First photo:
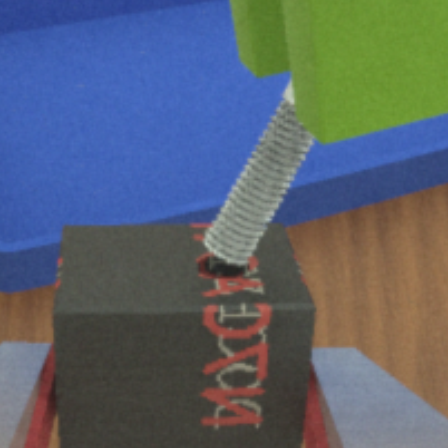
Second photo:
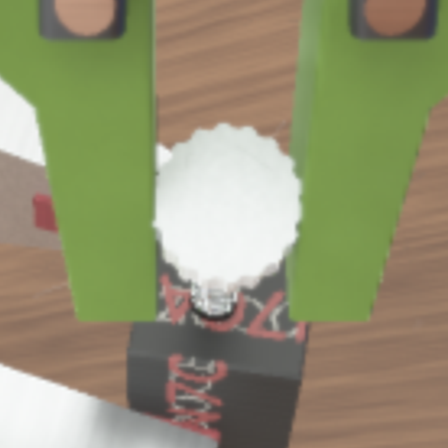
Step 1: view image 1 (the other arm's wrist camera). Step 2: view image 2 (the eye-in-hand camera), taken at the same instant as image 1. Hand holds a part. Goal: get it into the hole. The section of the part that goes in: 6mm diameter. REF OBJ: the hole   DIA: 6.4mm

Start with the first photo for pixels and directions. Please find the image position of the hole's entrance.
(222, 266)

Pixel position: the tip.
(224, 251)

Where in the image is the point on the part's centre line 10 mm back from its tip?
(264, 180)

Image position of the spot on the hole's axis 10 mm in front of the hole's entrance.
(225, 190)

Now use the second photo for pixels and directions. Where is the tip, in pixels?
(214, 292)

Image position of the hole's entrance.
(213, 300)

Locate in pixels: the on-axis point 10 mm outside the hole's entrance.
(218, 247)

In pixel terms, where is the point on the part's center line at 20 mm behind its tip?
(220, 252)

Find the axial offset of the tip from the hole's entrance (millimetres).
2.0

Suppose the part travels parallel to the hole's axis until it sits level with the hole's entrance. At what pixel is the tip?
(213, 302)

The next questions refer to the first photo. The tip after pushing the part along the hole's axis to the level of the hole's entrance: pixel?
(224, 266)

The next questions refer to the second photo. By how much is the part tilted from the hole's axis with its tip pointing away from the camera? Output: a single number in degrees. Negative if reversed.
26.4

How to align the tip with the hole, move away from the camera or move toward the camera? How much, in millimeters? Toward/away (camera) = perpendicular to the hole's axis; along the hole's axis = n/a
0.2 mm away
